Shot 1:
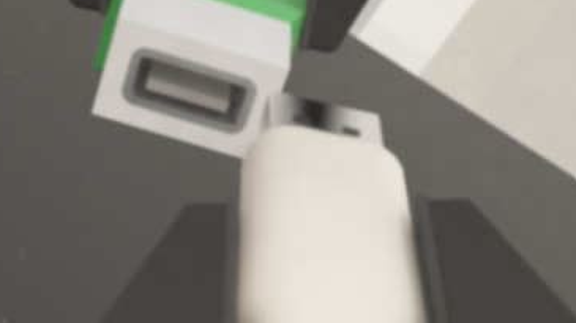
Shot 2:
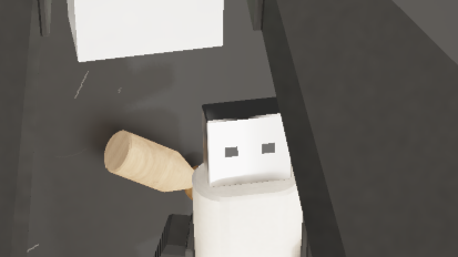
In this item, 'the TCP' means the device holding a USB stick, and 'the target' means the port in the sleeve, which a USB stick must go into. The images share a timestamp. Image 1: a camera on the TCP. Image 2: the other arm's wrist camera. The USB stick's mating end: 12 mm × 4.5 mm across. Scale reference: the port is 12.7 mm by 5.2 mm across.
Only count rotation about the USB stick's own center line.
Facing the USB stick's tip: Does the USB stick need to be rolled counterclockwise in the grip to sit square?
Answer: no
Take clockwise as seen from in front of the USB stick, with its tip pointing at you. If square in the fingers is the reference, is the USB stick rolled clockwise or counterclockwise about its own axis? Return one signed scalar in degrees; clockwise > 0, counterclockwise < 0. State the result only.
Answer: -16
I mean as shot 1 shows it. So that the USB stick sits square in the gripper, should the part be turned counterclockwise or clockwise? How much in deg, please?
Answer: counterclockwise, 16°
